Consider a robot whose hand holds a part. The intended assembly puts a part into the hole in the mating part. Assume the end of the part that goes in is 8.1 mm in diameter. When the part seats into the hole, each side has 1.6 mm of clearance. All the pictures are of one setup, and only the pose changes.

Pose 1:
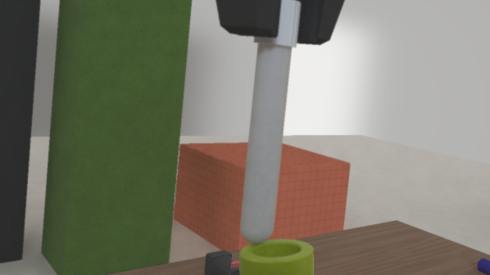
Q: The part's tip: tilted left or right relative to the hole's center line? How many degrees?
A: left, 5.7°
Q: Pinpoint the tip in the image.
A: (255, 242)
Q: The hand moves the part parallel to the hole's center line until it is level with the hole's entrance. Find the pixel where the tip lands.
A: (255, 243)
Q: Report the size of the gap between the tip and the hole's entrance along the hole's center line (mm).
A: 0 mm

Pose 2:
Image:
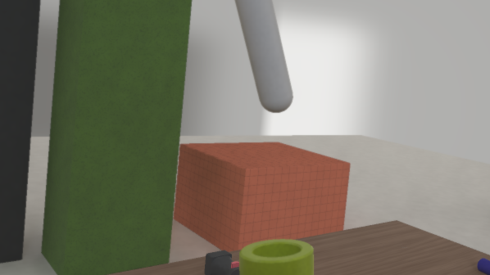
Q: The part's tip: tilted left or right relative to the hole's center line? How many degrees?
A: right, 12.4°
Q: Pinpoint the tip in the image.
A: (279, 111)
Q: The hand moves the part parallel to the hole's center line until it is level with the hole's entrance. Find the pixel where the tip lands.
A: (280, 244)
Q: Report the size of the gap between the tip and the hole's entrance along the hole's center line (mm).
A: 32 mm

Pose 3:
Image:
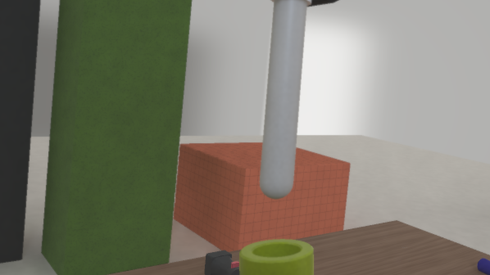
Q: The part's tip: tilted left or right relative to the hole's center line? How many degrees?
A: left, 4.6°
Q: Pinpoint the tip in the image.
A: (275, 198)
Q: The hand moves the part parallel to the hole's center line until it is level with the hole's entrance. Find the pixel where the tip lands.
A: (275, 245)
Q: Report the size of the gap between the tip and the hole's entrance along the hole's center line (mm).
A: 11 mm

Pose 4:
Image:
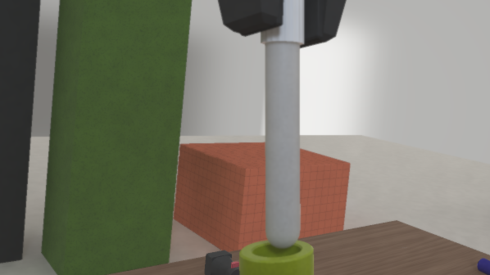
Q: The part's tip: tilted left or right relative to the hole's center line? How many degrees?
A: 0.0°
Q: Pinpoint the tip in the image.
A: (283, 247)
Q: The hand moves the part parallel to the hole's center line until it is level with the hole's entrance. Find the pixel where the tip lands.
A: (283, 248)
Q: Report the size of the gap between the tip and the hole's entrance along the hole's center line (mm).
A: 0 mm

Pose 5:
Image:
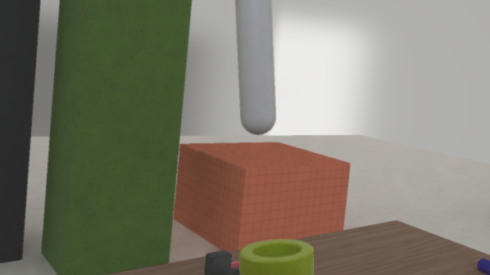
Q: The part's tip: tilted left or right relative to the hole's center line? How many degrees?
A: right, 2.2°
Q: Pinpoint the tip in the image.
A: (259, 134)
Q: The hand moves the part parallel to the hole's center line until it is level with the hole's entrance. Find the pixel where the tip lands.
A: (259, 252)
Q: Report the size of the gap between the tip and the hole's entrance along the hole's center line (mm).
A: 27 mm

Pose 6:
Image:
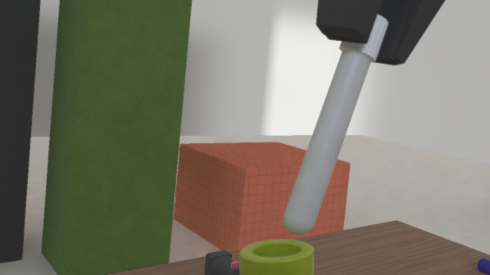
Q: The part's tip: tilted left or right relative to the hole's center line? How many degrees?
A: left, 20.0°
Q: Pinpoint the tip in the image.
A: (294, 233)
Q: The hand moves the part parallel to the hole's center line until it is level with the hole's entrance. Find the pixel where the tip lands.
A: (294, 240)
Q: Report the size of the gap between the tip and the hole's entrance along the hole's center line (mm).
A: 2 mm

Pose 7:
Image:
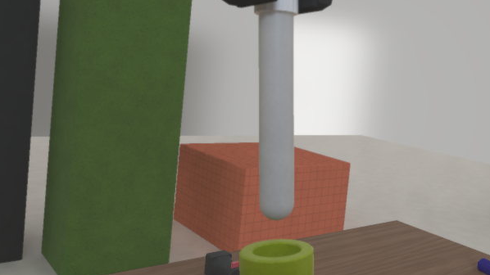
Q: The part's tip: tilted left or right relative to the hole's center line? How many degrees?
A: 0.0°
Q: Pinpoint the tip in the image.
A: (276, 219)
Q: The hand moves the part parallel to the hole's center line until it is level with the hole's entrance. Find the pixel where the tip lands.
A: (276, 249)
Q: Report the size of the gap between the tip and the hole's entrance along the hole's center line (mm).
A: 7 mm
